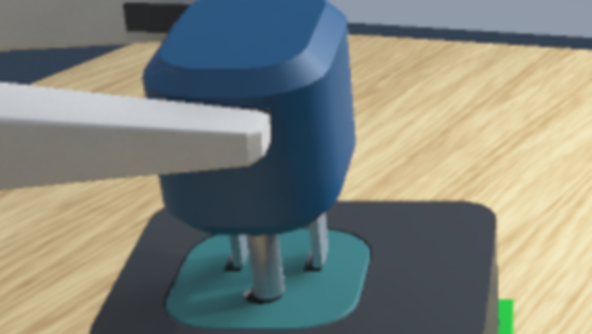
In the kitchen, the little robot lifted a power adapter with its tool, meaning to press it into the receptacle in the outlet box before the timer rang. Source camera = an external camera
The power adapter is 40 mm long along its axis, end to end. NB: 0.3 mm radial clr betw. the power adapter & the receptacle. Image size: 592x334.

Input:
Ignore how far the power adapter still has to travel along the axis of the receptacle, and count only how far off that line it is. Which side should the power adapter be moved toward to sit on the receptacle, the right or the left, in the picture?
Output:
left
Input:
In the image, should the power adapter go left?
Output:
Yes
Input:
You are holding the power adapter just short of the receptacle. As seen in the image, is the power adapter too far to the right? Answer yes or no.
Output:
Yes
